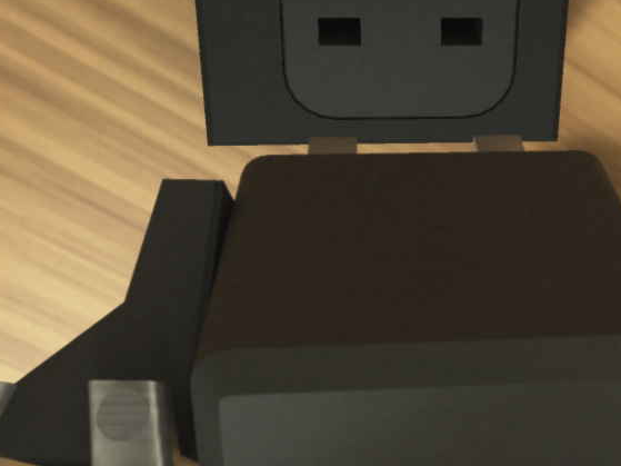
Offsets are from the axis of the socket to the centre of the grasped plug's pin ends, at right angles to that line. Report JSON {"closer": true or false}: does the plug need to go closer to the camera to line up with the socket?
{"closer": true}

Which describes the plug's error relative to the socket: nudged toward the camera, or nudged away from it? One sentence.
It's nudged away from the camera.

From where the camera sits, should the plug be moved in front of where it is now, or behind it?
in front
